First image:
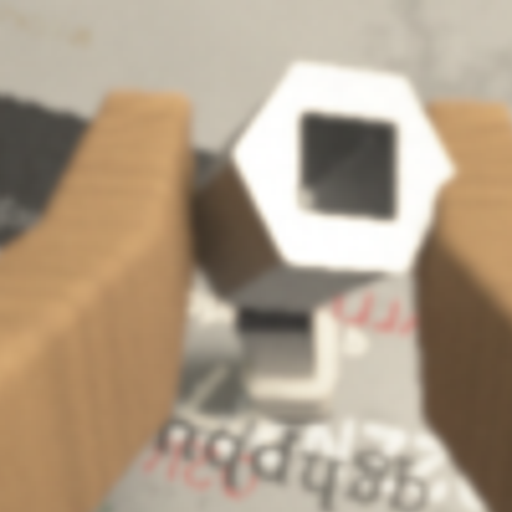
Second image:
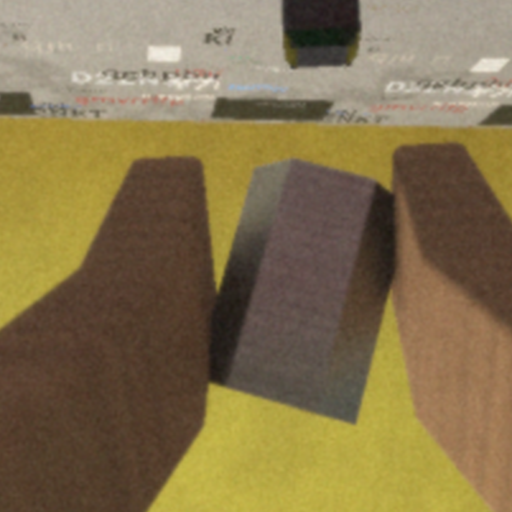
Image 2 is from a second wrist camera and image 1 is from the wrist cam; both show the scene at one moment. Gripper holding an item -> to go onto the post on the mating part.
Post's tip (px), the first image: [274, 291]
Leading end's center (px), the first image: [265, 229]
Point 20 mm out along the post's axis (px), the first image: [266, 258]
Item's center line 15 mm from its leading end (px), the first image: [307, 197]
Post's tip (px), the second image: [322, 57]
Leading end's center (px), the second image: [331, 186]
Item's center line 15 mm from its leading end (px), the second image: [300, 303]
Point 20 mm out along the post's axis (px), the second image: [331, 215]
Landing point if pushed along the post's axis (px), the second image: [325, 69]
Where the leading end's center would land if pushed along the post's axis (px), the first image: [271, 257]
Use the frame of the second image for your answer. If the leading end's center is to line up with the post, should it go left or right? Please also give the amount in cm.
Left, 0.03 cm
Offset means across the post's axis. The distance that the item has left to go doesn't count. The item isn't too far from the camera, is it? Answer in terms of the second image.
Yes, it is.
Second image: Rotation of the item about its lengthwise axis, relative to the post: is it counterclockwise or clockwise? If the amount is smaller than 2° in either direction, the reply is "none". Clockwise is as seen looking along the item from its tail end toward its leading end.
none
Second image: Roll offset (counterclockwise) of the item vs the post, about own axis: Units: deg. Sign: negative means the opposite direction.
0.3
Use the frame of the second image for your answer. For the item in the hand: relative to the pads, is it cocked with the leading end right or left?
Right
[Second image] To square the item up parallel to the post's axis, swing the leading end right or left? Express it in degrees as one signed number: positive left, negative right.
18.0
